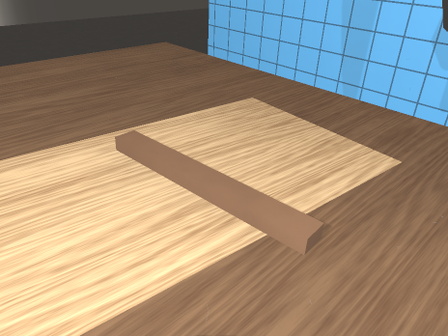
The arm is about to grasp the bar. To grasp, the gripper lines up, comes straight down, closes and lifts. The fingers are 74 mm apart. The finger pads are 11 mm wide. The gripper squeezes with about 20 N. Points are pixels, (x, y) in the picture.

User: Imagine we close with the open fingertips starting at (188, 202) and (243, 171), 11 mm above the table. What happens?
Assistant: It's held firmly, and lifts cleanly.
